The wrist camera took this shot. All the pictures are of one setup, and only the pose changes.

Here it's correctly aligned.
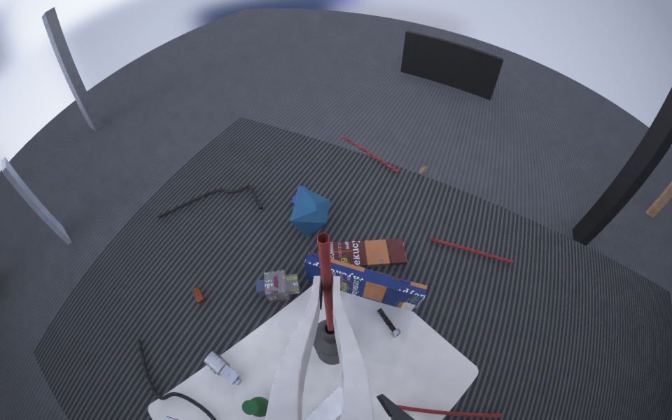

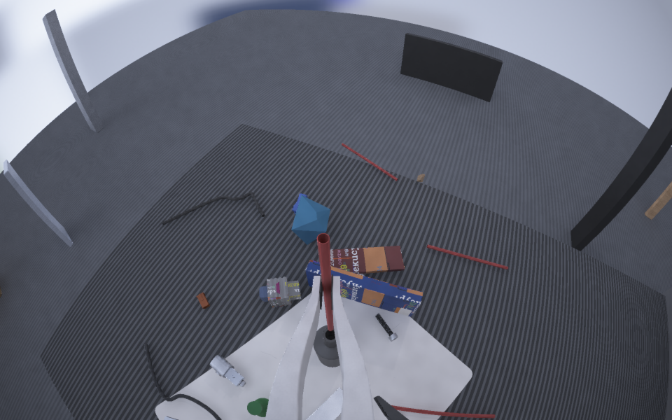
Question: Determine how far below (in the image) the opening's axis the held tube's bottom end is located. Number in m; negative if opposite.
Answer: -0.0015

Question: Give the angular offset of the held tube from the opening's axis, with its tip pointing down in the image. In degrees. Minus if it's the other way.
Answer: 0

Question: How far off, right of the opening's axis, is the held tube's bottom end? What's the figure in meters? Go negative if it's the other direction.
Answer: 0.0003
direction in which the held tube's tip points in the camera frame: [0.00, 0.62, 0.79]

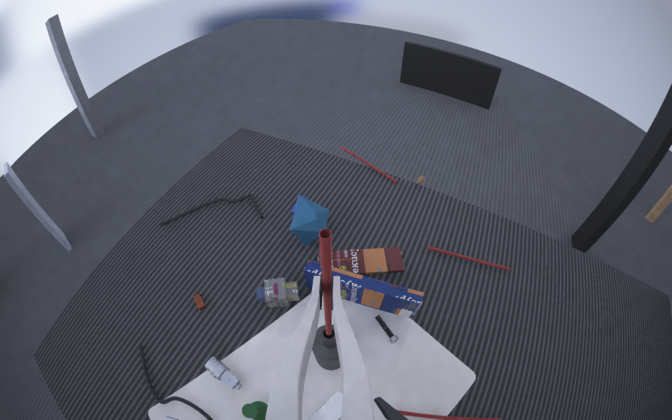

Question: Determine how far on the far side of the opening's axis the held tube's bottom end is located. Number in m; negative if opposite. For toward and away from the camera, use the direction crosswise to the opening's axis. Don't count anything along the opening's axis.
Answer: -0.0021

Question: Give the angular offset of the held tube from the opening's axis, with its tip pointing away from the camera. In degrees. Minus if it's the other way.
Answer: 0

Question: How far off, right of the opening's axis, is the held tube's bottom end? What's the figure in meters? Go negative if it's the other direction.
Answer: 0.0000
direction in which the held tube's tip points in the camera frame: [-0.01, 0.65, 0.76]

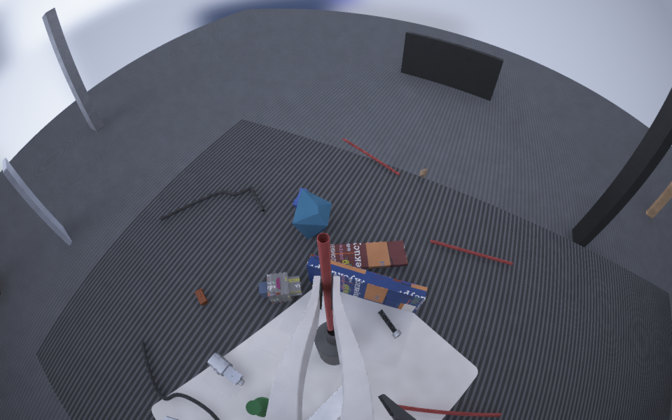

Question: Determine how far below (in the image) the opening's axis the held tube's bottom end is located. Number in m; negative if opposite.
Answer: 0.0000

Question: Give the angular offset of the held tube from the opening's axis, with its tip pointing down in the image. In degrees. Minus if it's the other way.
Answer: 0

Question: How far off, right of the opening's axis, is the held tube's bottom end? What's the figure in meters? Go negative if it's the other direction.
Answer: -0.0023
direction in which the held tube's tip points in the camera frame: [0.00, 0.62, 0.78]

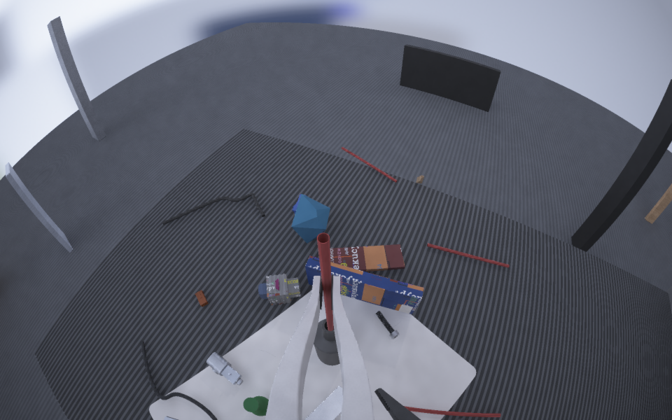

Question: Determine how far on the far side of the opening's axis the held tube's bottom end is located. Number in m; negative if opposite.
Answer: -0.0061

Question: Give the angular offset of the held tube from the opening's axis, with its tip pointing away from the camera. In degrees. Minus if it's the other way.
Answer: 3

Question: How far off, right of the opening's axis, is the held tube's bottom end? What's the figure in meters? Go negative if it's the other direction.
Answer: 0.0001
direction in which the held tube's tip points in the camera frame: [0.00, 0.62, 0.78]

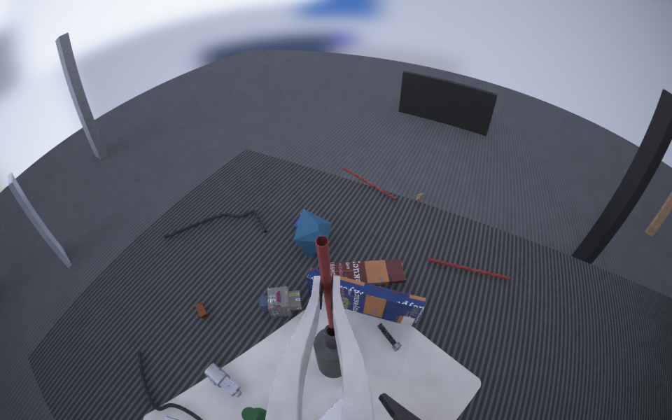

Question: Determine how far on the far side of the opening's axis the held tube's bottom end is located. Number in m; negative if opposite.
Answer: 0.0015

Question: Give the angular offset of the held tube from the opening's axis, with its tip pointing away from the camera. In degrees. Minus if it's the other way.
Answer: 10

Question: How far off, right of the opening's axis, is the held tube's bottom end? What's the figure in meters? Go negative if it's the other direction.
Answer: -0.0003
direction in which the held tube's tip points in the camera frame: [0.01, 0.60, 0.80]

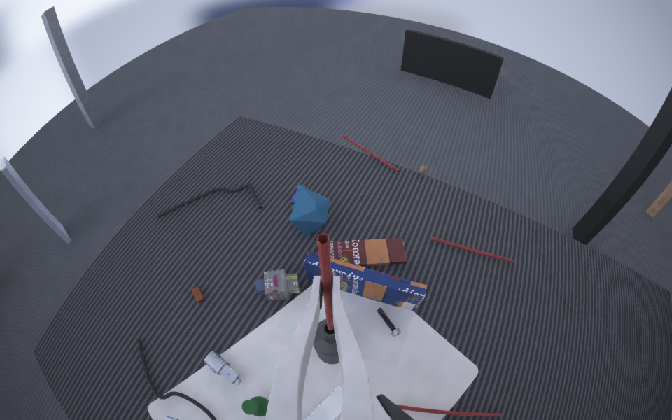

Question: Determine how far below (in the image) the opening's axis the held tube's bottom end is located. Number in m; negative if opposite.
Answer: -0.0006

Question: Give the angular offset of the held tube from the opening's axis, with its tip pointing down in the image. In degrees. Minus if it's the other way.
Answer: 0

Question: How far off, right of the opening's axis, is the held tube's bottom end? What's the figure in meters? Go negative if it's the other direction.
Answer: 0.0002
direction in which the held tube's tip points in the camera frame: [0.00, 0.62, 0.79]
